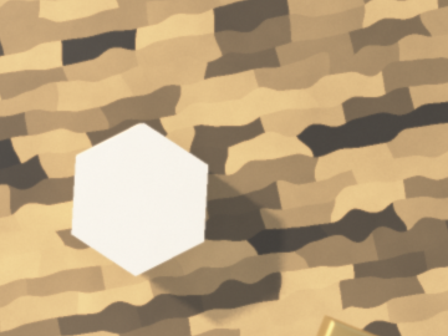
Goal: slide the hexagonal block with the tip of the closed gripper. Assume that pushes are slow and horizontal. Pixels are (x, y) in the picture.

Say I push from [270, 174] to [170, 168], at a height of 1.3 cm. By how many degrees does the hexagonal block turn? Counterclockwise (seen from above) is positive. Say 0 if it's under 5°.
16
